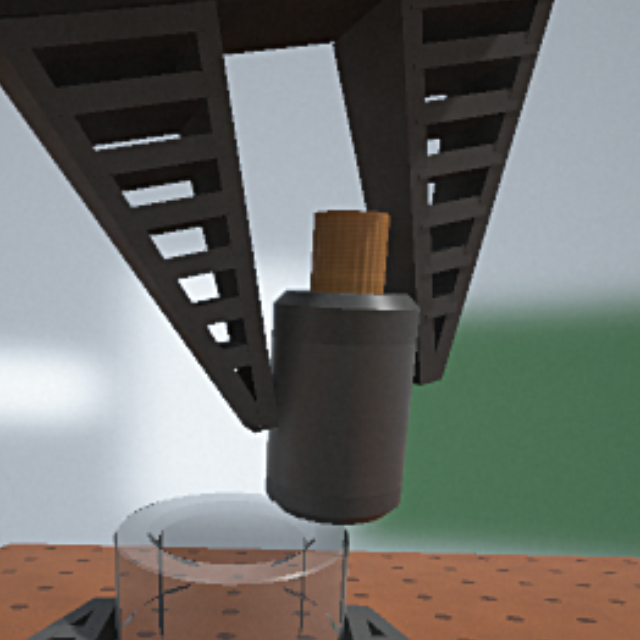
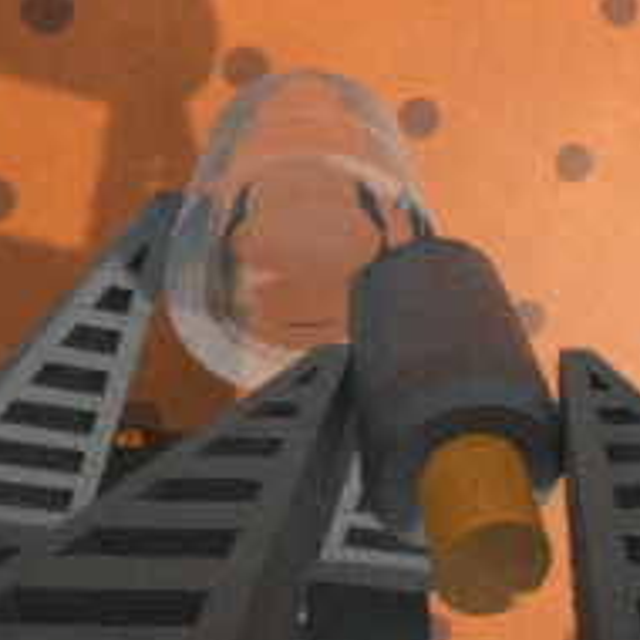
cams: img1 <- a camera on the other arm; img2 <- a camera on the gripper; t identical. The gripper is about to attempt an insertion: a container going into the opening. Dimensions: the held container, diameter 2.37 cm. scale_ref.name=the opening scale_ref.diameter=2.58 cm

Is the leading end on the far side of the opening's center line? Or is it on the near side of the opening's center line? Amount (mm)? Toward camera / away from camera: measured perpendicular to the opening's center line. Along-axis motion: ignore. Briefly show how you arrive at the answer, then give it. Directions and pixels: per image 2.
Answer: Image 2: leading end at (425, 301), opening at (306, 280)
Image 1: leading end at (331, 502), opening at (232, 528)
Let g be the gap along the axis, d the offset away from image 2's camera, and s the offset to the right in image 2
s ≈ 16.9 mm
In image 2 it looks 4.0 mm out along the axis: 0.47 g + 0.87 d - 0.12 s = 4.0
In image 1 it looks 4.7 mm out along the axis: 0.93 g - 0.34 d + 0.14 s = 4.7
Solving: g = 4.2 mm, d = 4.7 mm
Answer: Far side, 4.7 mm

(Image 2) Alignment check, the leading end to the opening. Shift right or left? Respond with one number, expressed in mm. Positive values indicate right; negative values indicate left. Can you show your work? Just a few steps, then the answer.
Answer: Leading end at (425, 301), opening at (306, 280)
Gap along the axis ≈ 4.2 mm
Pushed straight in, it lands at (422, 287)
Its miss has a component of 113.3 px right
Scale that way ≈ 6.7 px/mm
Offset = 113.3 / 6.7 = 16.9 mm
Answer: -16.9

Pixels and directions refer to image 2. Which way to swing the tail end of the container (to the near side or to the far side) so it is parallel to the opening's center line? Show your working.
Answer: If it were straight, the container would be seen about 31° from end-on
It's seen about 33° from end-on
Its tail end leans 33 - 31 = 2° to the far side, so its leading end points to the near side
Answer: Near side
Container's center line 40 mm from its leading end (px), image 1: (347, 269)
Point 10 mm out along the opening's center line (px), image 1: (233, 473)
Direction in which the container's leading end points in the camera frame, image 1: [-0.04, 0.97, 0.25]
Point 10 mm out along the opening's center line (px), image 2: (306, 315)
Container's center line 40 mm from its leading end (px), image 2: (477, 503)
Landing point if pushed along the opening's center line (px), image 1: (330, 525)
